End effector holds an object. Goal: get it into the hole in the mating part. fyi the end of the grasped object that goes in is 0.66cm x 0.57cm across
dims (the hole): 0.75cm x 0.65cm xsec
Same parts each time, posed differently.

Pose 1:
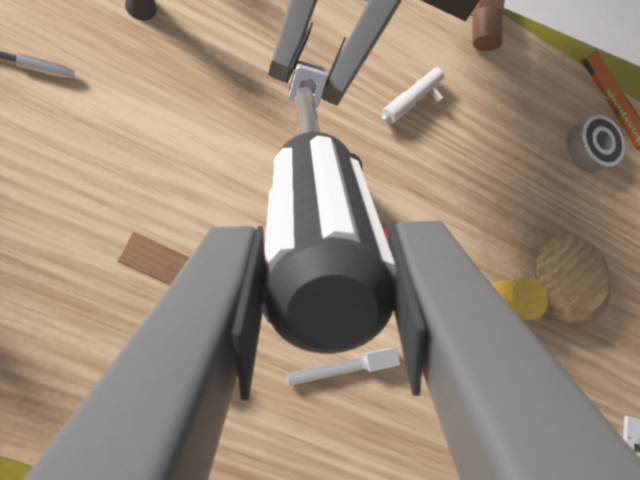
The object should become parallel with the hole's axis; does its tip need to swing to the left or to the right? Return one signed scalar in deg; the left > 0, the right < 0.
0
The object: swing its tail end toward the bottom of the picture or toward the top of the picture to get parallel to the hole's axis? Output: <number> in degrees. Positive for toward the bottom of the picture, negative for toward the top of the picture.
-3
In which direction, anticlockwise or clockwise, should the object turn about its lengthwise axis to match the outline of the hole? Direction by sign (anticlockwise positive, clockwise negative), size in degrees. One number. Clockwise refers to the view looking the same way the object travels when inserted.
1
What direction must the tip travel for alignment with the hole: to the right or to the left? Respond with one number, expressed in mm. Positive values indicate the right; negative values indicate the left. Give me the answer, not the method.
2
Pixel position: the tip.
(304, 94)
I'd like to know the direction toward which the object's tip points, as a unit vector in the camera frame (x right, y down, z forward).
[-0.05, -0.45, 0.89]

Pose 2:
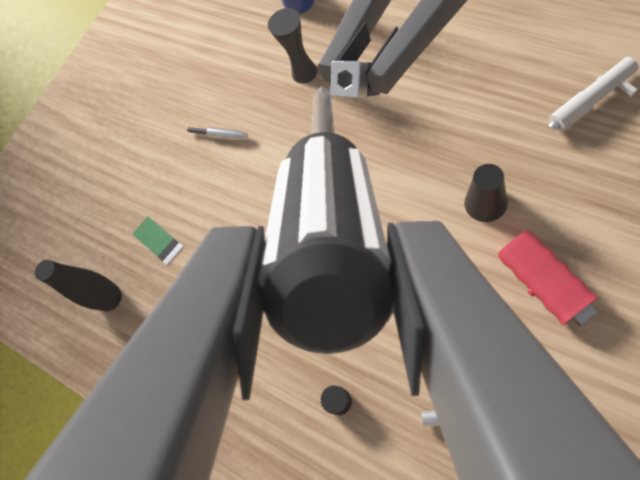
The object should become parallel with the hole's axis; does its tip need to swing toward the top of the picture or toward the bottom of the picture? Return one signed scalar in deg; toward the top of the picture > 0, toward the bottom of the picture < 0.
-11
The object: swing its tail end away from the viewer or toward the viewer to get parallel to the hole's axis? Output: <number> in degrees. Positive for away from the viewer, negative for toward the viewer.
27
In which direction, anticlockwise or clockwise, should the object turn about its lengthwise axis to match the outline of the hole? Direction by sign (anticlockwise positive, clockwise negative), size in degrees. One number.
-2
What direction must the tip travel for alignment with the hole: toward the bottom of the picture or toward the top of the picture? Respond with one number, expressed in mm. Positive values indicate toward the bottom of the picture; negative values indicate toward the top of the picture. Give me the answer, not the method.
-5
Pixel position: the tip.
(322, 95)
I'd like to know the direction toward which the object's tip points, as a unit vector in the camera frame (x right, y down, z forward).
[0.00, -0.45, 0.89]

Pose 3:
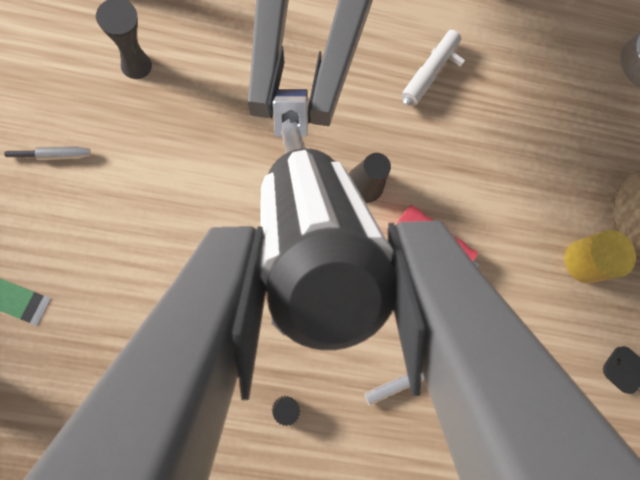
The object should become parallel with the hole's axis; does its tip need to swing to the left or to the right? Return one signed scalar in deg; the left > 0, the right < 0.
-5
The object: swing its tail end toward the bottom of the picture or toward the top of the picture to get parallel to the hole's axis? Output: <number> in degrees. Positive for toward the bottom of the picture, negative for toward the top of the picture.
5
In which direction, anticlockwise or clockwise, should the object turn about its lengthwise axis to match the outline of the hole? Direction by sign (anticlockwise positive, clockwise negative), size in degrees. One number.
-1
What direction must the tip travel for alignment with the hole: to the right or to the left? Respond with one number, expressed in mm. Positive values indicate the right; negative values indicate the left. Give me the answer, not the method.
0
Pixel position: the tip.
(289, 127)
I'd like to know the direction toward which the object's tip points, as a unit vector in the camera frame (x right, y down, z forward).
[-0.10, -0.37, 0.93]

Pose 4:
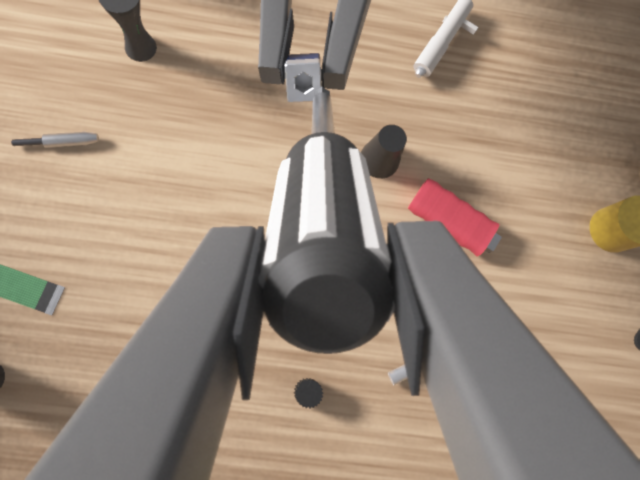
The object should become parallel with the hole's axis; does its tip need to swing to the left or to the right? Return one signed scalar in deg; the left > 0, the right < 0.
0
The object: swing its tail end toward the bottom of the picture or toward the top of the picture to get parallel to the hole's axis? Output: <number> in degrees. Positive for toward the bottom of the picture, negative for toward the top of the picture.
0
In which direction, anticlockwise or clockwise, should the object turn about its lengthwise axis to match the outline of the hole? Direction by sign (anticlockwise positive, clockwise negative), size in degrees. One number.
1
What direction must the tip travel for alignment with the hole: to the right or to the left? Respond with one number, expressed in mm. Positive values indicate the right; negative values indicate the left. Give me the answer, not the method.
-7
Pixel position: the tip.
(322, 95)
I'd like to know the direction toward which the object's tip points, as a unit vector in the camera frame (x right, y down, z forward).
[0.00, -0.45, 0.89]

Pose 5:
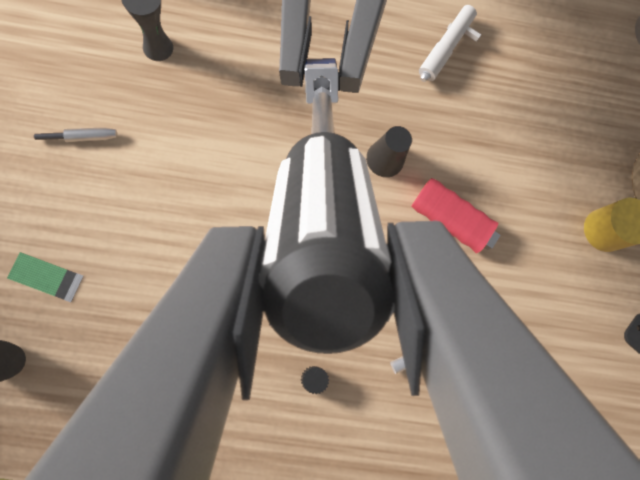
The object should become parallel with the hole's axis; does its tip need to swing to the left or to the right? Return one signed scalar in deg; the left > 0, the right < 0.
0
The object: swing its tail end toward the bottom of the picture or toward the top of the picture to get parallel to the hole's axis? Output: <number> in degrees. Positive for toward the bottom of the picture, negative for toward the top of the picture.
0
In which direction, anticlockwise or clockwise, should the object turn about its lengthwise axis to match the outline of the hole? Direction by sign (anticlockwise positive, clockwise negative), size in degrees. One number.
0
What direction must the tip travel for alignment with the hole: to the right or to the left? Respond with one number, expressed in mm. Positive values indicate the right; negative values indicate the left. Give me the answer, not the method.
0
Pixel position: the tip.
(322, 95)
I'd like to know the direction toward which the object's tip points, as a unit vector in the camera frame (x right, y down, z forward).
[0.00, -0.45, 0.89]

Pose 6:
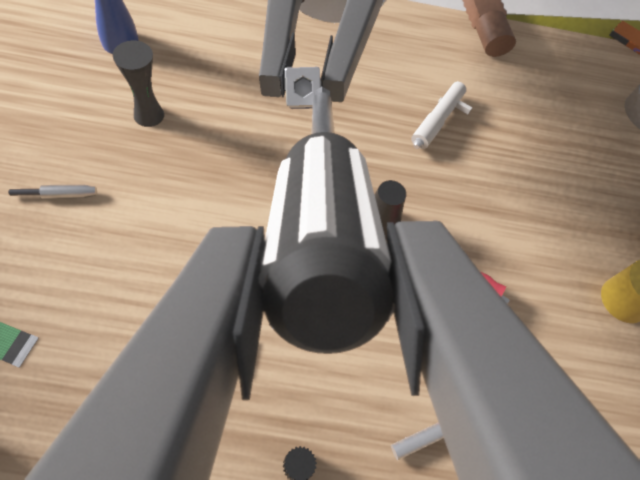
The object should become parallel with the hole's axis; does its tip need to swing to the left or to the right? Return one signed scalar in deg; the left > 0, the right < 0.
0
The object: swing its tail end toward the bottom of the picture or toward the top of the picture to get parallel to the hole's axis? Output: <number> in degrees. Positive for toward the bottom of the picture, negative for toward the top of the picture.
-16
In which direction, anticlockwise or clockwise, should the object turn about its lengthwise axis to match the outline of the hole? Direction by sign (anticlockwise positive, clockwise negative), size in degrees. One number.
0
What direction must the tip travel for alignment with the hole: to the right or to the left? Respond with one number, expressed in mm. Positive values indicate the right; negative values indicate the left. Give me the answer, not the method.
-7
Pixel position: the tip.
(322, 95)
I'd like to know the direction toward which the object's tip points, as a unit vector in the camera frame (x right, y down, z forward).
[0.00, -0.45, 0.89]

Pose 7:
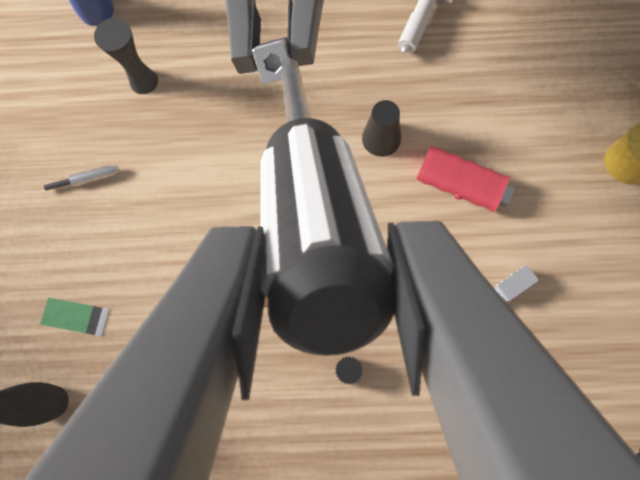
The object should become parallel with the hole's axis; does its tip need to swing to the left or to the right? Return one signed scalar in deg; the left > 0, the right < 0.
-6
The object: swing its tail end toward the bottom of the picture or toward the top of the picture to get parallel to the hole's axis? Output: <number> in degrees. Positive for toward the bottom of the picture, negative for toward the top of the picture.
-7
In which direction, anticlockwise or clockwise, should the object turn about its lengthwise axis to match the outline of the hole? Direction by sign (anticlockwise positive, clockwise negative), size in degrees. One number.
13
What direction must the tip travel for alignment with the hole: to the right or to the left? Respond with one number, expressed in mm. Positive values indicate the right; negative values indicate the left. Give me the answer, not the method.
-8
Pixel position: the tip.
(289, 66)
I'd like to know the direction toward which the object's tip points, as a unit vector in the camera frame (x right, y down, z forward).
[-0.09, -0.53, 0.85]
